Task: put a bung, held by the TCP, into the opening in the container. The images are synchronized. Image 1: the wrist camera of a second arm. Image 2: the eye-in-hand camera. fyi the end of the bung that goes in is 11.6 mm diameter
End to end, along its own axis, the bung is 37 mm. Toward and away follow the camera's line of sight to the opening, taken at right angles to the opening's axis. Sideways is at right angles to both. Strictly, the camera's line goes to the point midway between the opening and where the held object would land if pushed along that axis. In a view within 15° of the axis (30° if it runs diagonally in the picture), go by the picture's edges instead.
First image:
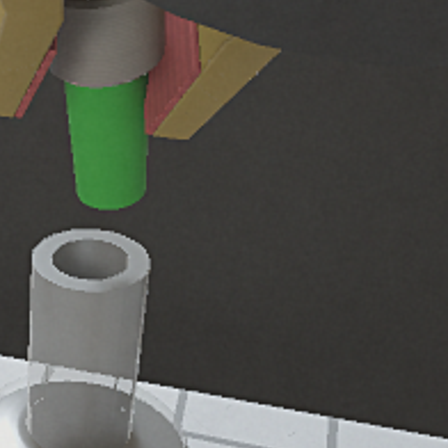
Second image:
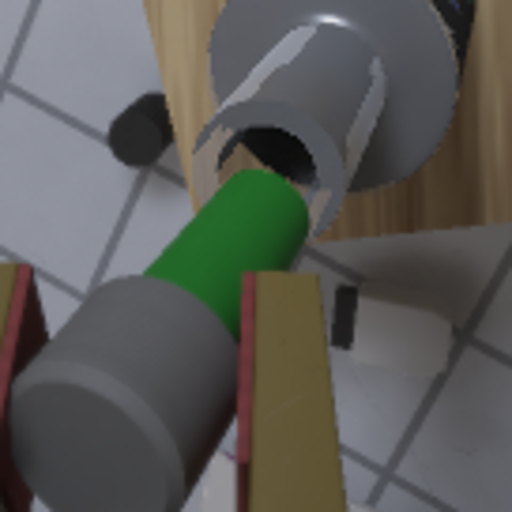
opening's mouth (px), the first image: [90, 258]
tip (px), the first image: [111, 188]
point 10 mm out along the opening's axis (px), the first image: [93, 206]
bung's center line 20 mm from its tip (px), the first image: [106, 81]
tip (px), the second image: [263, 213]
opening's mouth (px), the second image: [266, 175]
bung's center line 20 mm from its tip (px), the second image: [182, 325]
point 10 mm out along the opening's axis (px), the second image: [245, 208]
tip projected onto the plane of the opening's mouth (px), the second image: [289, 169]
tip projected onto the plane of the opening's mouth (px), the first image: [105, 254]

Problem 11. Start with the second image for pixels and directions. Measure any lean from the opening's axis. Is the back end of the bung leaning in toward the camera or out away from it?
away

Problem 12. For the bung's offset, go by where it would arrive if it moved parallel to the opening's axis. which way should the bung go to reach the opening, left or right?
left

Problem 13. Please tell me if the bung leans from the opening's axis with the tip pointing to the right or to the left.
right

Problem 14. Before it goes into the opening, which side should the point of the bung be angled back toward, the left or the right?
It should be angled back toward the left.

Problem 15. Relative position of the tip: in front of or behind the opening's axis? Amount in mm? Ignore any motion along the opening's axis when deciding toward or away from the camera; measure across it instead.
in front, 2.1 mm

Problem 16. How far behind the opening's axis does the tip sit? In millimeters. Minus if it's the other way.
-2.1
